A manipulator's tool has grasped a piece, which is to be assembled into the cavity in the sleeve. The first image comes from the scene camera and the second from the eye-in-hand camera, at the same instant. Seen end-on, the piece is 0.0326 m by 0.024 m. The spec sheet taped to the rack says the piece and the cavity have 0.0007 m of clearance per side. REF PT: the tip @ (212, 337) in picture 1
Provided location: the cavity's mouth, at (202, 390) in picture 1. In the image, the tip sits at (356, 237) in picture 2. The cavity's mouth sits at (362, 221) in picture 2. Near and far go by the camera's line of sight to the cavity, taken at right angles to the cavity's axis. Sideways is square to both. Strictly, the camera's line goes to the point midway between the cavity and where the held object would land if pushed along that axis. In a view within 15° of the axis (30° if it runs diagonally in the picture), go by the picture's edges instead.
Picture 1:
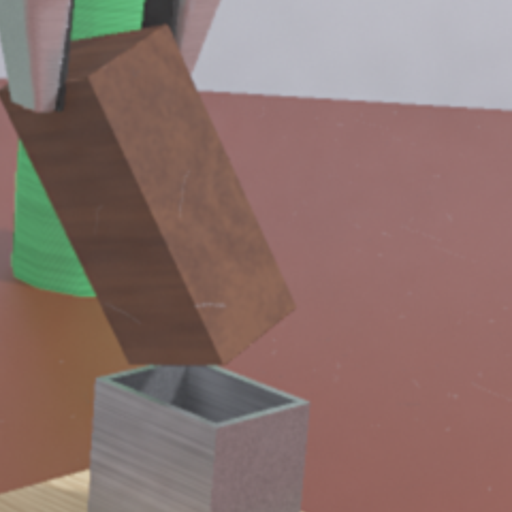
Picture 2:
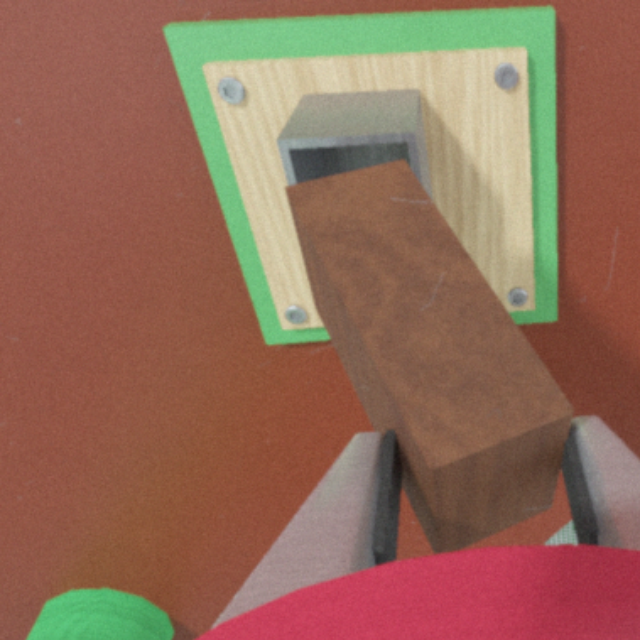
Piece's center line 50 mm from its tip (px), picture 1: (117, 135)
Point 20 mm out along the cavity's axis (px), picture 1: (209, 303)
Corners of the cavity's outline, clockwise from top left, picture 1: (108, 379), (189, 359), (297, 401), (216, 423)
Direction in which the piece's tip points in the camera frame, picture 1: [0.41, 0.86, 0.31]
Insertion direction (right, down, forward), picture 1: [-0.07, 0.95, 0.29]
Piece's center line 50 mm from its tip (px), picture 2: (454, 409)
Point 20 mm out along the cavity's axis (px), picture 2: (354, 259)
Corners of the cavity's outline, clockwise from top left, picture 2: (287, 149), (407, 141), (427, 282), (323, 290)
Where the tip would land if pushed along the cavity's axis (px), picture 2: (361, 213)
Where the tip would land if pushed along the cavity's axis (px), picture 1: (208, 392)
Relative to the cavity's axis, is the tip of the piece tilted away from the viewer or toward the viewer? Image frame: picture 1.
Away
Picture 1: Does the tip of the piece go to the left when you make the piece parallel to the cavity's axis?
Yes
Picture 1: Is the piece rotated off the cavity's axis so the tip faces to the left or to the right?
Right
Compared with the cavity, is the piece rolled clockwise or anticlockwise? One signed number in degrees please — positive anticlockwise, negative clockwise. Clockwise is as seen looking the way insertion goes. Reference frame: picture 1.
-1
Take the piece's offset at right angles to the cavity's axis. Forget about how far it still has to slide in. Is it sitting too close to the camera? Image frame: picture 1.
Yes
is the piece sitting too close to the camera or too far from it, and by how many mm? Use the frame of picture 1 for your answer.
too close to the camera, 1.2 mm
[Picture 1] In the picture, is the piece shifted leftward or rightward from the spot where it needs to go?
It's shifted rightward.
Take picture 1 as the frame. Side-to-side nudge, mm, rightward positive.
-1.3 mm
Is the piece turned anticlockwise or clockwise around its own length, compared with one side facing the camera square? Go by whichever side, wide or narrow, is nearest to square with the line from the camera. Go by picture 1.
Anticlockwise
